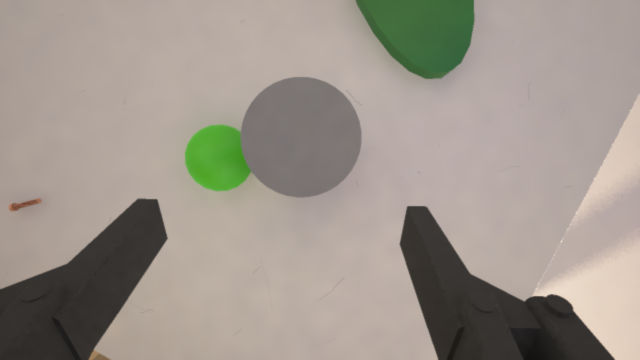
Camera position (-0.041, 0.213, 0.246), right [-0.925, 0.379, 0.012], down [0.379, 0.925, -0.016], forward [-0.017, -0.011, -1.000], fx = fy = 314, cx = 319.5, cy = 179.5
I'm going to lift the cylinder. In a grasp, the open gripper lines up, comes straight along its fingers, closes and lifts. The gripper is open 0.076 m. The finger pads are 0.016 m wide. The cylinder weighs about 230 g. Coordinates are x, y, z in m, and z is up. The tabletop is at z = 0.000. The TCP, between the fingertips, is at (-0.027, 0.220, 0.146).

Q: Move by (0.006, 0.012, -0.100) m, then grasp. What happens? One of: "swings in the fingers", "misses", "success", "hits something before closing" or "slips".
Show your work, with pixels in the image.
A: Open fingertips: (237, 224) and (357, 227)
Their height above the table: 0.047 m
Way in: clear.
Between the pads: nothing. They close 0.015 m to the side of it.
Answer: misses
